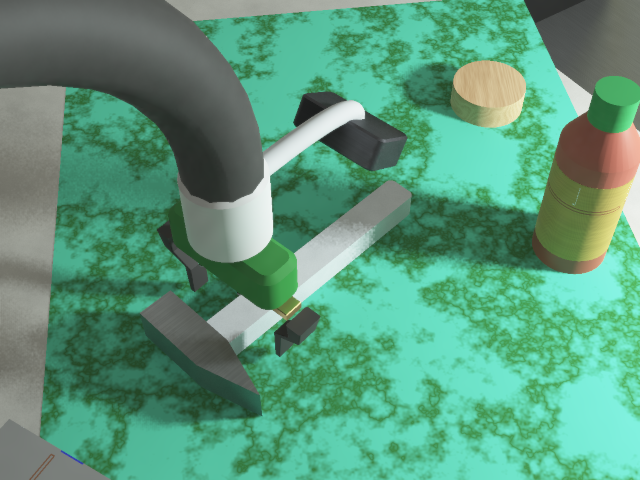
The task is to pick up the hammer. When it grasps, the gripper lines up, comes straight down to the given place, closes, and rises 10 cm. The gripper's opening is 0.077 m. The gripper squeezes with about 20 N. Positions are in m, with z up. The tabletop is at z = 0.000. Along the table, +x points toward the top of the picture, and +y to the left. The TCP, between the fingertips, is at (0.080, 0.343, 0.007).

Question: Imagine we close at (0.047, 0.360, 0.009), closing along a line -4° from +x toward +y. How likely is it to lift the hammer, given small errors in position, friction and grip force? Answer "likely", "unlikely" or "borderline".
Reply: borderline
